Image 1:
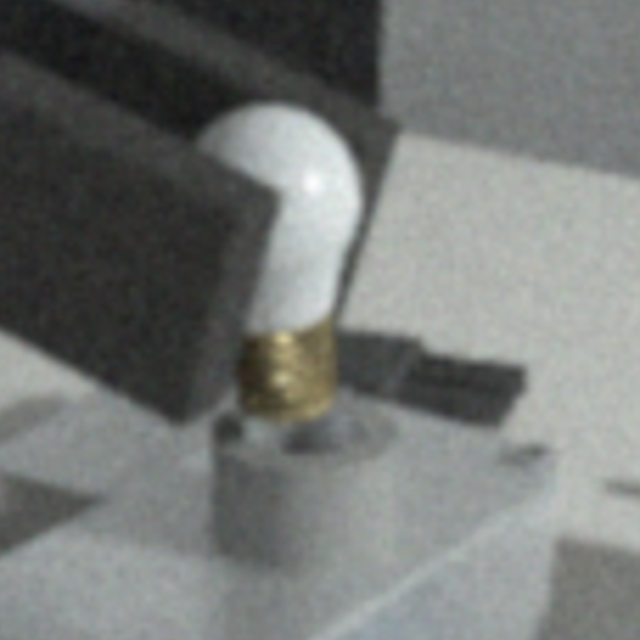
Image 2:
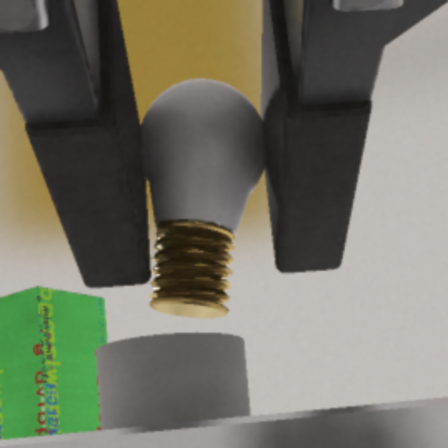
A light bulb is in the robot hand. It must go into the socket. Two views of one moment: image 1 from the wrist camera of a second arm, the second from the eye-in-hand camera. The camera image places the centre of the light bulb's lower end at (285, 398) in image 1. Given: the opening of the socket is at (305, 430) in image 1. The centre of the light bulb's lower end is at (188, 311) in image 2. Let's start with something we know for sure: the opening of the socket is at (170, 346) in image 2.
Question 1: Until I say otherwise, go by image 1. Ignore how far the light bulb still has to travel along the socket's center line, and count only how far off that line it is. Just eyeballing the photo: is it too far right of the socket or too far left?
It's too far left.

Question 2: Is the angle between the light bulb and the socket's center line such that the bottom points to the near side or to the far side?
Far side

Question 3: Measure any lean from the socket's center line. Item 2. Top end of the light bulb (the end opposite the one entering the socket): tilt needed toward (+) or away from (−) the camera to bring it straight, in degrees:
-8°

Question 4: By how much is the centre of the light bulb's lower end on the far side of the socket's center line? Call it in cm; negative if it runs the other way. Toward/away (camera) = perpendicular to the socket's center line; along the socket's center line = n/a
-0.2

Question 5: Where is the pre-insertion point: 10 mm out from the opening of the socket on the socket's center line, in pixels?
(307, 348)

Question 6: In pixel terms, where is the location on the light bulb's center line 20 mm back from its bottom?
(271, 237)

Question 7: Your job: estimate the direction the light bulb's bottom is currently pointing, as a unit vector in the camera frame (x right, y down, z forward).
[0.08, 0.77, 0.63]

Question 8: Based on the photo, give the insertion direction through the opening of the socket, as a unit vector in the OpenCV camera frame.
[-0.02, 0.86, 0.52]

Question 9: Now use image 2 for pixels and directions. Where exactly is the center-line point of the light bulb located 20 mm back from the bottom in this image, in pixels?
(200, 177)

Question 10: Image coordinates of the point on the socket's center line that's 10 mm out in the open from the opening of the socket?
(165, 279)

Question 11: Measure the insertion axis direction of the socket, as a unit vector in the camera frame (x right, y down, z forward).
[0.09, 0.99, -0.09]

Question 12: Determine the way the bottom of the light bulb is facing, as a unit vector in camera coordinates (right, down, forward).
[-0.08, 0.99, -0.08]

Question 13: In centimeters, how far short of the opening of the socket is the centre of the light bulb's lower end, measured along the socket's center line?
0.5 cm

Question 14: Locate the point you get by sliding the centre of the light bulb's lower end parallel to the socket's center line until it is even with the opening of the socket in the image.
(191, 343)

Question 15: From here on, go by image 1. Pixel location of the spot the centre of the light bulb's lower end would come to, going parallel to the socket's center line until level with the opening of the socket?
(284, 438)

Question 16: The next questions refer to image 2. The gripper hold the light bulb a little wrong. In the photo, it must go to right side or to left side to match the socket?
Left side

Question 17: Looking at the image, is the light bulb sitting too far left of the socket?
No
